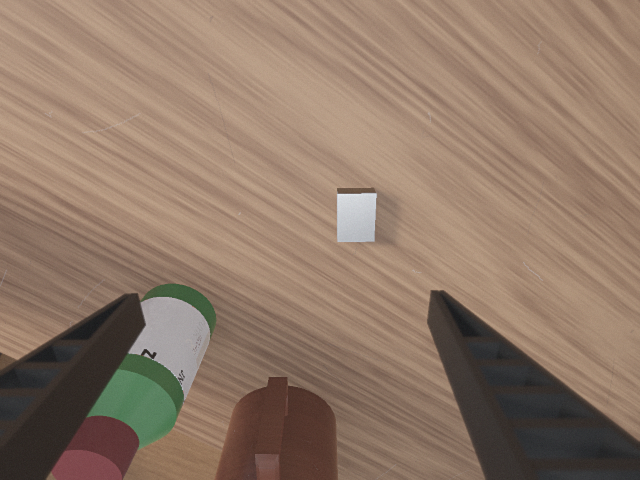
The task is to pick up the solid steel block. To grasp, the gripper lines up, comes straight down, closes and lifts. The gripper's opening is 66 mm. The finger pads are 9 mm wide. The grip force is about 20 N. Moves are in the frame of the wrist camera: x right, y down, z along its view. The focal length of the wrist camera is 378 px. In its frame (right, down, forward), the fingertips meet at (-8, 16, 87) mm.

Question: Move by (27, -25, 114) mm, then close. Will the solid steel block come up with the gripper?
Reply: No.

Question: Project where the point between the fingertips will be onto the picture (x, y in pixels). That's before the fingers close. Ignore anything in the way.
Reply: (356, 221)

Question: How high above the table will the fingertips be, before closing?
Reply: 15 mm

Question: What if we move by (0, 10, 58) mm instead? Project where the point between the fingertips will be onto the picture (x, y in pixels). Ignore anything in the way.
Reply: (298, 305)

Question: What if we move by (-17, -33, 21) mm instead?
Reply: (231, 179)
